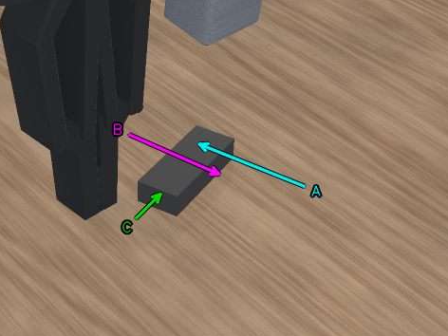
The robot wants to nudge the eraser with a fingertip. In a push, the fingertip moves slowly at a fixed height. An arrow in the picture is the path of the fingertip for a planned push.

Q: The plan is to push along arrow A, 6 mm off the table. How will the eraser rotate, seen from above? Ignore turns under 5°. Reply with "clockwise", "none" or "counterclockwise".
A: counterclockwise
